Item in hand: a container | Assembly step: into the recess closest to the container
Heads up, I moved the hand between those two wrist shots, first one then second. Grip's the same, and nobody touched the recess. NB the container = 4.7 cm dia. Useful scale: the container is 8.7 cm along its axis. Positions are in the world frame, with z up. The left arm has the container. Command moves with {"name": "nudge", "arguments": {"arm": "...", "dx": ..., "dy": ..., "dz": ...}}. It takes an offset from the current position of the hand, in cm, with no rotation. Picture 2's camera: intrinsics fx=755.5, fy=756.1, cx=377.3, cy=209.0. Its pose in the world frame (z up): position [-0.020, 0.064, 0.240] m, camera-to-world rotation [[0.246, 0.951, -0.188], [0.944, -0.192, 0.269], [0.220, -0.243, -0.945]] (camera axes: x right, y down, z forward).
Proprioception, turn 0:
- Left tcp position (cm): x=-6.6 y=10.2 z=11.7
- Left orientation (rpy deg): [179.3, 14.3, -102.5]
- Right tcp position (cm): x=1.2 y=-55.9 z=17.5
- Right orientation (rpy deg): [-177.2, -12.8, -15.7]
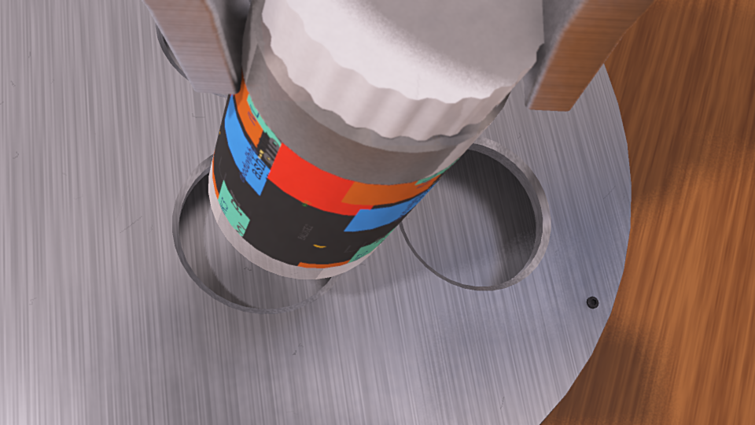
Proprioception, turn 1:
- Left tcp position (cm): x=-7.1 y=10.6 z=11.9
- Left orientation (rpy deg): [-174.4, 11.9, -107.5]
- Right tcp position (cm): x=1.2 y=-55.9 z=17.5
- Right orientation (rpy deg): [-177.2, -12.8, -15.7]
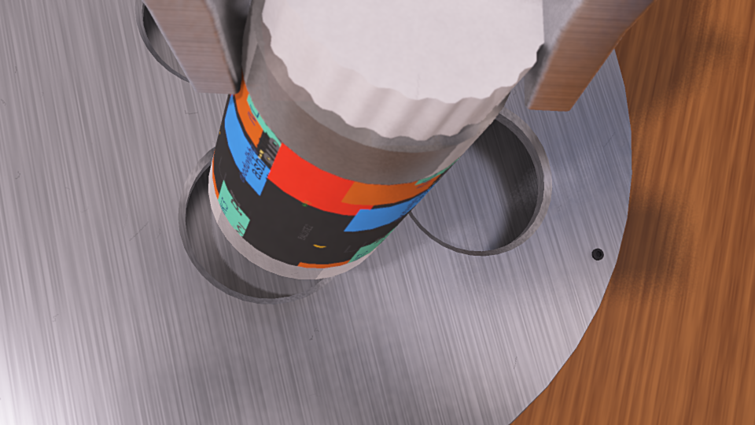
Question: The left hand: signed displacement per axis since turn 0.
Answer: x=-0.5 y=0.4 z=0.2
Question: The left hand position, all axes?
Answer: x=-7.1 y=10.6 z=11.9
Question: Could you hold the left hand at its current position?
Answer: {"name": "nudge", "arguments": {"arm": "left", "dx": 0.0, "dy": 0.0, "dz": 0.0}}
